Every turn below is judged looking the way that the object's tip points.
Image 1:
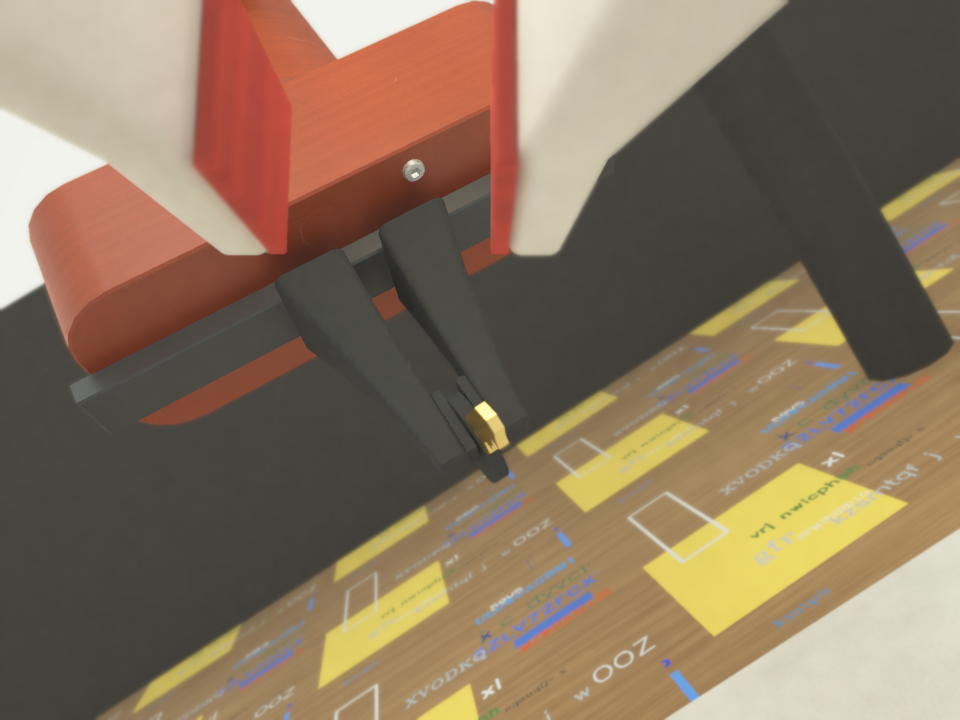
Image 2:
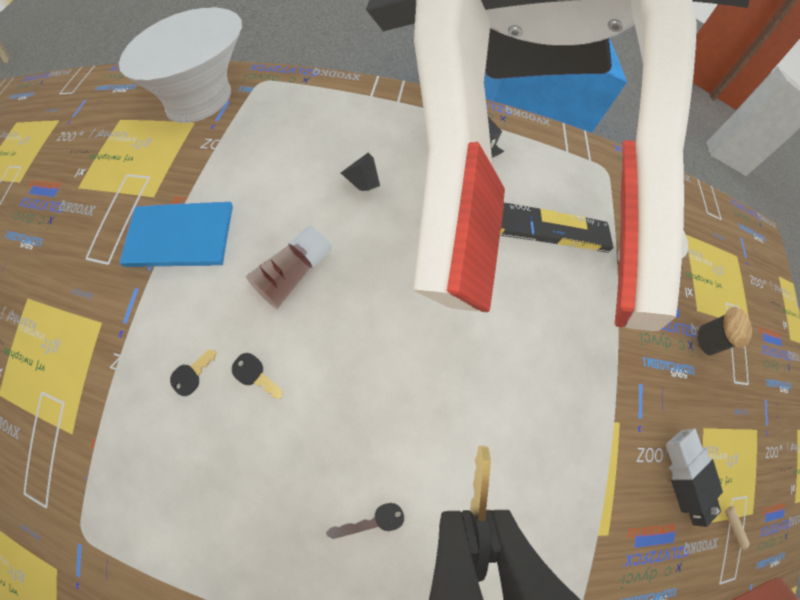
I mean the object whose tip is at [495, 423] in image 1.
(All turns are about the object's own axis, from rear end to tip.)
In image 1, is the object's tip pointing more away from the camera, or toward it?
Toward

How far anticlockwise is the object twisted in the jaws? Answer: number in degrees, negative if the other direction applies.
-3
